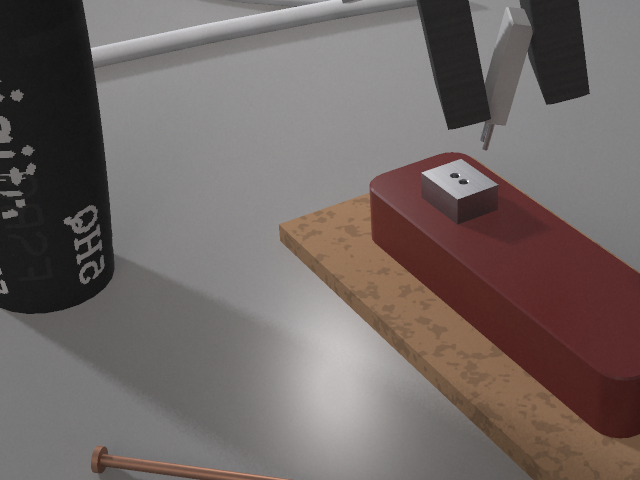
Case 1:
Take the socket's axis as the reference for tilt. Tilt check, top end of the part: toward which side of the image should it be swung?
Left
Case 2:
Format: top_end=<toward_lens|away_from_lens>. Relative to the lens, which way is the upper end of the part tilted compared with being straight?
top_end=toward_lens
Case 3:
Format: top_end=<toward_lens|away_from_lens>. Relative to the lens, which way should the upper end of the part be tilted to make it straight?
top_end=away_from_lens
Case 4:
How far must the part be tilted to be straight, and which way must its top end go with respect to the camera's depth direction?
3.5 degrees, top end away from the camera
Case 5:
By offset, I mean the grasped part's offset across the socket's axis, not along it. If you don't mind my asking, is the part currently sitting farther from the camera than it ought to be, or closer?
farther
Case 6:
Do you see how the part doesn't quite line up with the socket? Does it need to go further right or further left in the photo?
It needs to go further left.
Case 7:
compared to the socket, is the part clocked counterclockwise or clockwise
clockwise
